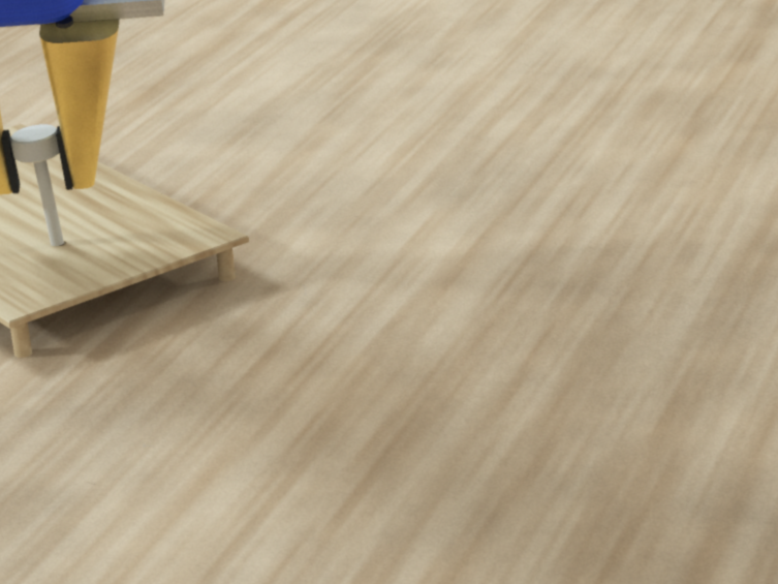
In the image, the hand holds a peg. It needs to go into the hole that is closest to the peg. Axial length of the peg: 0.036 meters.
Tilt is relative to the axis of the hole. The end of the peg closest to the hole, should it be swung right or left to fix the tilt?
It should be swung left.
